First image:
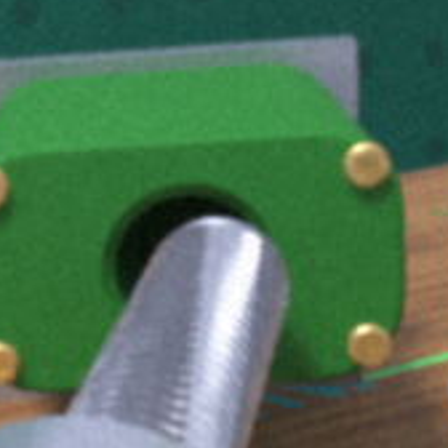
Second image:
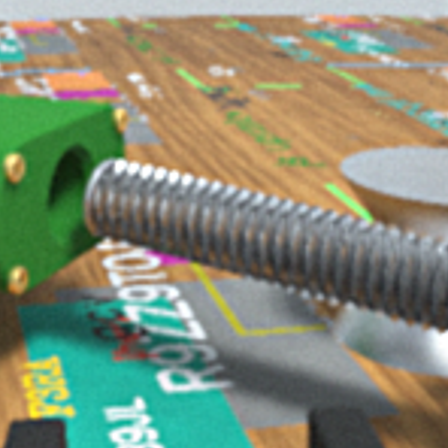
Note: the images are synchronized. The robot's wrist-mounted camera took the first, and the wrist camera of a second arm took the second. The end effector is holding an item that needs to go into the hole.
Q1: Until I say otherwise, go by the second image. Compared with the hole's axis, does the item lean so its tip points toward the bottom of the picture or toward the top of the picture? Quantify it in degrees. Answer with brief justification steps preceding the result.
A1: Tip at (105, 197)
50 mm back along its center line: (287, 244)
If it were straight, that would be at (302, 225)
The difference has a component of 20.8 px toward the bottom of the picture
At about 4.48 px/mm, that's 20.8 / 4.48 = 4.6 mm
Its back end leans asin(4.6 / 50) = 5° that way, so its tip points toward the top of the picture
Final answer: 5 degrees up

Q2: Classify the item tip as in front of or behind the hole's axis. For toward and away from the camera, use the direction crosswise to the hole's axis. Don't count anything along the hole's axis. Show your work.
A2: The second image: tip at (105, 197), hole at (72, 195)
The first image: tip at (218, 283), hole at (188, 269)
Let g be the gap along the axis, d the offset away from the second image's camera, and s the offset downward in the second image
s ≈ -0.5 mm
In the second image it looks 7.9 mm out along the axis: 0.89 g + 0.46 d = 7.9
In the first image it looks 3.6 mm across the axis (right is positive): 0.89 d - 0.45 s = 3.6
Solving: g = 6.9 mm, d = 3.8 mm
Final answer: behind

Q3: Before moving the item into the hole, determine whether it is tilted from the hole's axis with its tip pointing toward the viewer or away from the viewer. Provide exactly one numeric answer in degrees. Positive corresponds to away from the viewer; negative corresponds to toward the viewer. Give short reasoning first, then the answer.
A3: If it were straight, the item would be seen about 64° from end-on
It's seen about 56° from end-on
Its back end leans 64 - 56 = 8° toward the viewer, so its tip points away from the viewer
Final answer: +8
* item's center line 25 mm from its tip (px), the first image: (196, 336)
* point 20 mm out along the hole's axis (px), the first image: (195, 302)
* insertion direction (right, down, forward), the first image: [0.13, -0.26, 0.96]
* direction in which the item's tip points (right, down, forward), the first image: [0.28, -0.31, 0.91]
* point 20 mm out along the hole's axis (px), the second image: (147, 205)
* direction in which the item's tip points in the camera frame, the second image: [-0.79, -0.26, 0.56]
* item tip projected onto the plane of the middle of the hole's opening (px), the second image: (80, 194)
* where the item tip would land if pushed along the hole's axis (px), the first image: (215, 273)

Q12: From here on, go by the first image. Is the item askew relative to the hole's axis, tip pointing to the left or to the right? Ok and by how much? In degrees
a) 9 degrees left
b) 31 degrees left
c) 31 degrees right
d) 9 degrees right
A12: d
